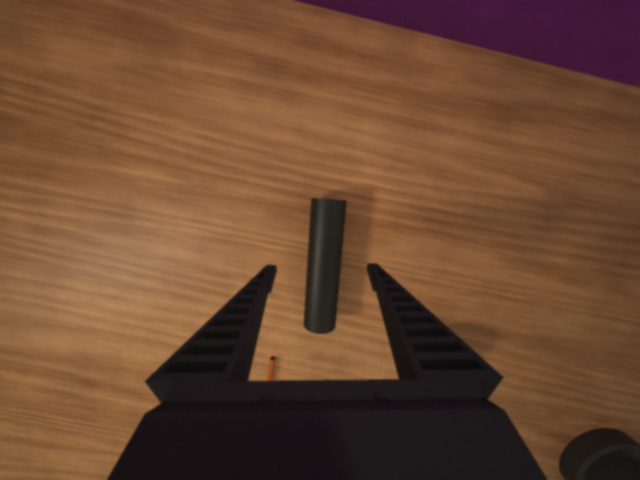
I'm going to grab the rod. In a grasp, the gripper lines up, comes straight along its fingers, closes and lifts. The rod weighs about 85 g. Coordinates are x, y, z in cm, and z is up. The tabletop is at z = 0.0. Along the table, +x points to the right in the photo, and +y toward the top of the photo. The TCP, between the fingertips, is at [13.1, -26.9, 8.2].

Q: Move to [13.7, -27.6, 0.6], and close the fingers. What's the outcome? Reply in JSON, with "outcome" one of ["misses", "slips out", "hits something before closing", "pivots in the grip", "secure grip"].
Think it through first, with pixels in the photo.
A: Open fingertips: [298, 250] and [356, 249]
Their height above the table: 0.6 cm
Way in: clear.
The fingers overlap it by 2.8 cm from their tips.
Width at the pads: 3.1 cm
Once gripped, the pads press on it about 5° from head-on.
Weight: about 85 g
Center of mass: [324, 265]
The pads can hold that.
Answer: {"outcome": "secure grip"}

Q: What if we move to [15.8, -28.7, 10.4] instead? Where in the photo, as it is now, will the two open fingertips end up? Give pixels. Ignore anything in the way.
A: [319, 310] and [423, 308]

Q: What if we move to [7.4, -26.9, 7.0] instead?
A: [196, 262] and [278, 261]

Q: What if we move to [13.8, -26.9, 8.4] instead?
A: [288, 267] and [380, 266]

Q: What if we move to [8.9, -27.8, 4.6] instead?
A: [233, 264] and [303, 263]

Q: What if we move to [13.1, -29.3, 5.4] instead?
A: [284, 286] and [358, 285]

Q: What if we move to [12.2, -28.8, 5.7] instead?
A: [272, 281] and [347, 280]

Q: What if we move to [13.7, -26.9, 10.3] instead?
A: [281, 279] and [386, 277]
